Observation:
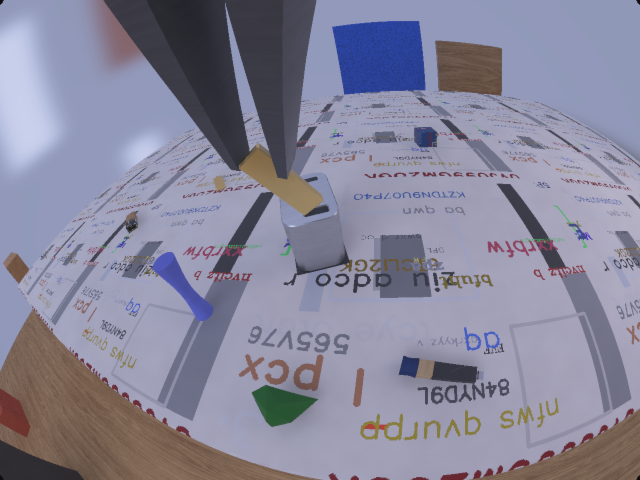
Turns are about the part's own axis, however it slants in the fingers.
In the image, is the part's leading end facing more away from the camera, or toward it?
away

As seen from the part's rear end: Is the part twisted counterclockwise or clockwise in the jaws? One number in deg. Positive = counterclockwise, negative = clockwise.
28

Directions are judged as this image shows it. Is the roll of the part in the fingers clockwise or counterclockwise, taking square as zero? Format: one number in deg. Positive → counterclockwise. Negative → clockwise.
28

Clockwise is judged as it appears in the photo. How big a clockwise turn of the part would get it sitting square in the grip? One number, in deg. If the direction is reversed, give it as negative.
28

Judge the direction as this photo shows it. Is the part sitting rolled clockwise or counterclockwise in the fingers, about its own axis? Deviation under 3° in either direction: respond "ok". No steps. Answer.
counterclockwise
